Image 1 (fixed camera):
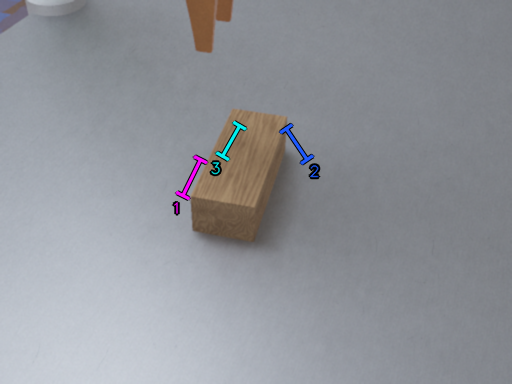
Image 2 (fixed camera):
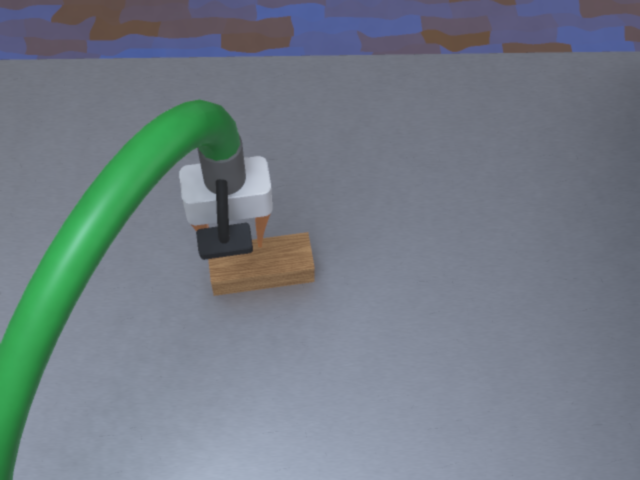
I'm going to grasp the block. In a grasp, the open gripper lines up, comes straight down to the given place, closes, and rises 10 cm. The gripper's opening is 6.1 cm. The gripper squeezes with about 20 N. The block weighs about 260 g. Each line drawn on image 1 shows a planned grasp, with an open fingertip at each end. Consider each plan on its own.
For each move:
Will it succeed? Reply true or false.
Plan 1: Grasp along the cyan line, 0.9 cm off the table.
false
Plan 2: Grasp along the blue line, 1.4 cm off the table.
false
